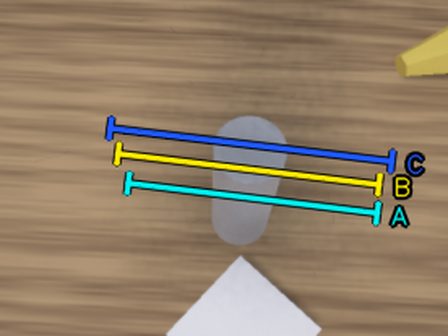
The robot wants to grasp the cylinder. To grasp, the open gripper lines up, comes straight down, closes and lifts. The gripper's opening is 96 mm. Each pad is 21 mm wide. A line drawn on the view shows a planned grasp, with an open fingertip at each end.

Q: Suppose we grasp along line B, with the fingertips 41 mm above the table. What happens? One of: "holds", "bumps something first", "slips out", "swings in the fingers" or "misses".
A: holds
